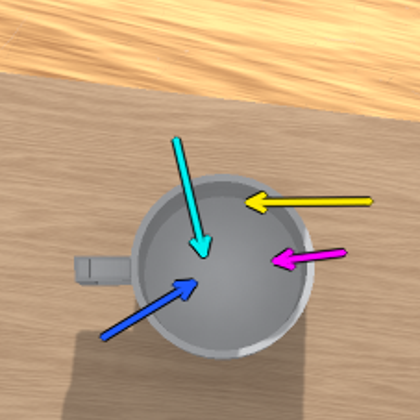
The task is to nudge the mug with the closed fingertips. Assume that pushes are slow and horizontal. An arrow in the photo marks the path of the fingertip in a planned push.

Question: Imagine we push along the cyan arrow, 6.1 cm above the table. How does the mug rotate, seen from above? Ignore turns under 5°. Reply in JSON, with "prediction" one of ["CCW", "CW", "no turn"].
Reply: {"prediction": "no turn"}
